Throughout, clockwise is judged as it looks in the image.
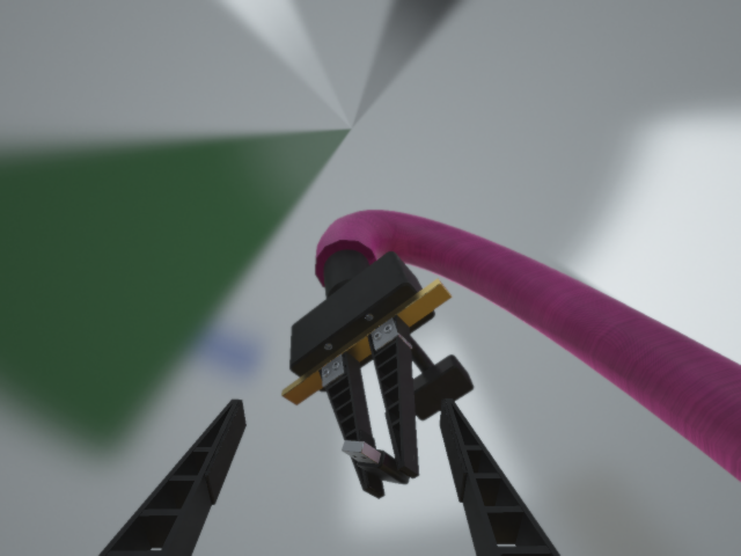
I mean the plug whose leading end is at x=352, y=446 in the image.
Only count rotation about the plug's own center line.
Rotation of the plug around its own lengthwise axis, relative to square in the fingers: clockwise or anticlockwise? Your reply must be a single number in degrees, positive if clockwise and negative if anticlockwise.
32

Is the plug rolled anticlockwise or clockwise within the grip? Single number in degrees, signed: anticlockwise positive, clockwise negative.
-32
